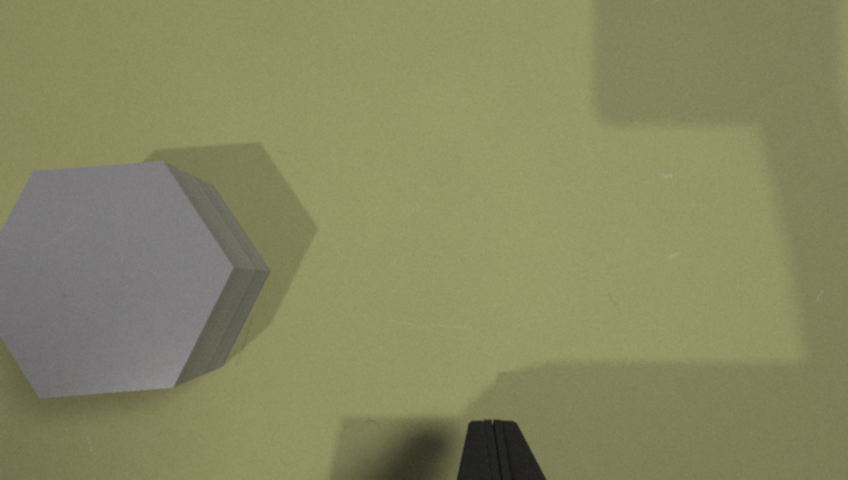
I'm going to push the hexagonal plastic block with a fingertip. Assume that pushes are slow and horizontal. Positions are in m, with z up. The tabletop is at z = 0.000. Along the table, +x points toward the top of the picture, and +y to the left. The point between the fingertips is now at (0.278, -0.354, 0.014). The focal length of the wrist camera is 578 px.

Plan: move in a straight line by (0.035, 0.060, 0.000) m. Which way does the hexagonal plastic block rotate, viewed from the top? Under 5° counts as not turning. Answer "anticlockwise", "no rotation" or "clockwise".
anticlockwise
